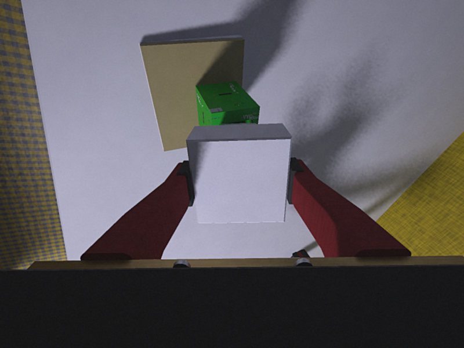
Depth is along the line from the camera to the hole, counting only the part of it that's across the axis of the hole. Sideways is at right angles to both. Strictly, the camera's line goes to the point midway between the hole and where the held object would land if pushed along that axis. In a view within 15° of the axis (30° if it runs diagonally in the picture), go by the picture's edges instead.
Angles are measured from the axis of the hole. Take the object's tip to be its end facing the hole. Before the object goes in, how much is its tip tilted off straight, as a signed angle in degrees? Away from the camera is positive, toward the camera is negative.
+24°
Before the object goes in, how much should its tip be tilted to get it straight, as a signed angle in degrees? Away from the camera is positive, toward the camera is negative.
-24°
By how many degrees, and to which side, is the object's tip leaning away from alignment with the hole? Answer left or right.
9 degrees, right
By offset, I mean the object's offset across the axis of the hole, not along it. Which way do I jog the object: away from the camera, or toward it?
away
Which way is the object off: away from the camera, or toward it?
toward
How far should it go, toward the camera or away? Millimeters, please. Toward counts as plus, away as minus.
-1.9 mm
